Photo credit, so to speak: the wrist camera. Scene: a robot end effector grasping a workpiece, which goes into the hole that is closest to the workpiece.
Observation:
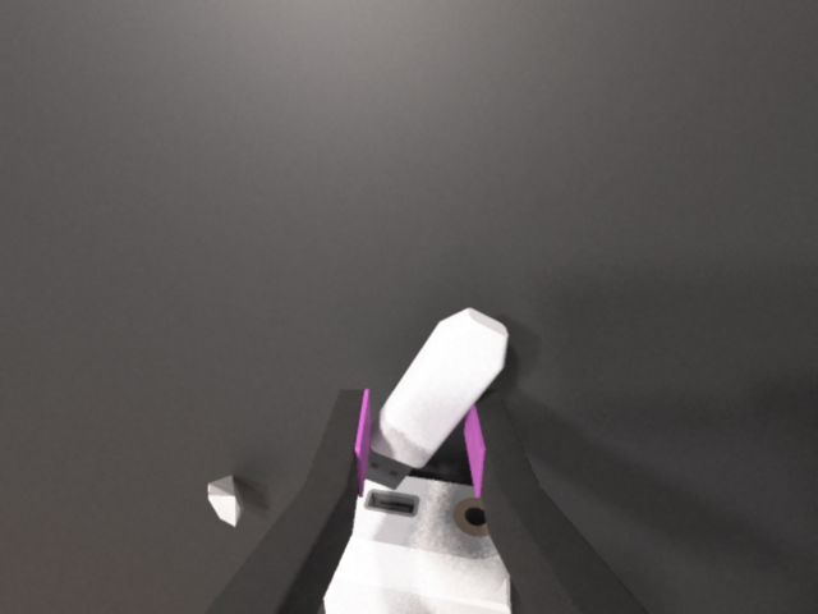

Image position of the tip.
(374, 475)
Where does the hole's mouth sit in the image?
(391, 502)
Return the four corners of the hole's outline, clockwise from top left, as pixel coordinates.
(372, 491), (416, 498), (412, 514), (367, 506)
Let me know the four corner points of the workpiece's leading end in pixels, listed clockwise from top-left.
(354, 460), (395, 476), (395, 491), (352, 475)
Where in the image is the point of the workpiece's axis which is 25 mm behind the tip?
(422, 410)
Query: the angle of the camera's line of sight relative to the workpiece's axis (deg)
44
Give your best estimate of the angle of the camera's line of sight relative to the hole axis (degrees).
41
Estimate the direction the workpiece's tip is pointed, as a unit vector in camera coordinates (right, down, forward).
[-0.47, 0.77, 0.43]
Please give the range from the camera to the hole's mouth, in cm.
12.2 cm
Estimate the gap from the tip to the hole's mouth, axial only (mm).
11
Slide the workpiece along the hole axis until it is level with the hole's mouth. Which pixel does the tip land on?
(376, 506)
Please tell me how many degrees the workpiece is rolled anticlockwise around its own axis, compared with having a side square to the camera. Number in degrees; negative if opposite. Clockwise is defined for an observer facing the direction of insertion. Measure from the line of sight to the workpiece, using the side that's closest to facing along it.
+24
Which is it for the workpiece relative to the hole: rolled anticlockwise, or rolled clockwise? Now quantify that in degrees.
11° anticlockwise
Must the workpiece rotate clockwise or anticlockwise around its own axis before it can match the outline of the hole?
Clockwise
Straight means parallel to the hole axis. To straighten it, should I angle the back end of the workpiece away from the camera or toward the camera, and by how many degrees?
Away from the camera, 8 degrees
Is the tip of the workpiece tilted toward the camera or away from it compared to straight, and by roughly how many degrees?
Away from the camera, 8°
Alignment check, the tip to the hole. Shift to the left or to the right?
Right
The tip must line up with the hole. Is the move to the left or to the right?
Right
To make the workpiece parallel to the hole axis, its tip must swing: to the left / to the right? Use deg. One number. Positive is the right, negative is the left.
+28
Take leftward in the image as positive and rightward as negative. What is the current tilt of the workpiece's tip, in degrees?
28°
